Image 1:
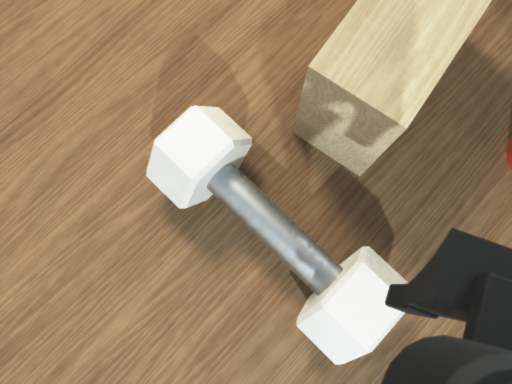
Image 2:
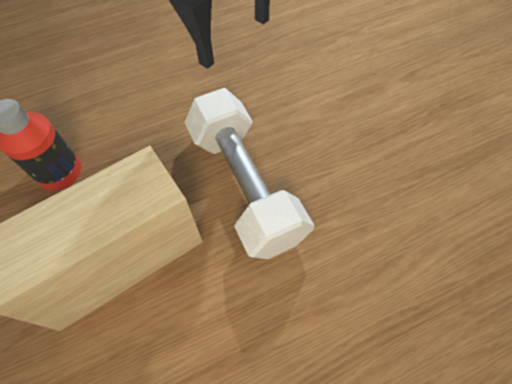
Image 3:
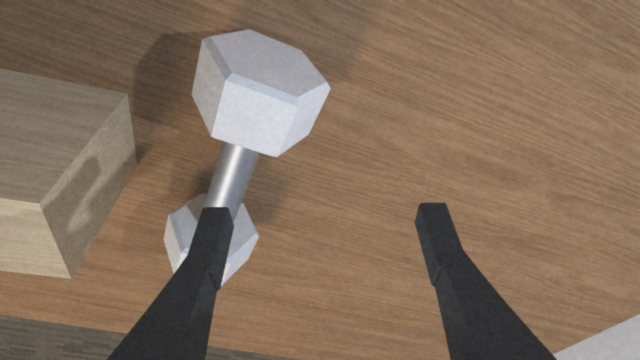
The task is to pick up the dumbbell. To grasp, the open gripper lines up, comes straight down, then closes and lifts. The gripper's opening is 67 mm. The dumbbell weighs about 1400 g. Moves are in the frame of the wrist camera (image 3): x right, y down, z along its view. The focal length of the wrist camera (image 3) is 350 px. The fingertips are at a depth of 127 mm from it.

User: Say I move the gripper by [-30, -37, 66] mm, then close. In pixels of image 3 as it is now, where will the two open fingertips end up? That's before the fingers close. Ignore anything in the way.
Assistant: [207, 137] and [328, 134]

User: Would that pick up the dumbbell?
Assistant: No.

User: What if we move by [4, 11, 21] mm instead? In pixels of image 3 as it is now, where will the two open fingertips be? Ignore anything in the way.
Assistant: [253, 238] and [411, 235]

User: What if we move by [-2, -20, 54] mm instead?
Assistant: [255, 168] and [384, 165]

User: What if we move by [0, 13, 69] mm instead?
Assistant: [263, 226] and [382, 224]

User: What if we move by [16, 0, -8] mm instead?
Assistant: [272, 219] and [469, 215]
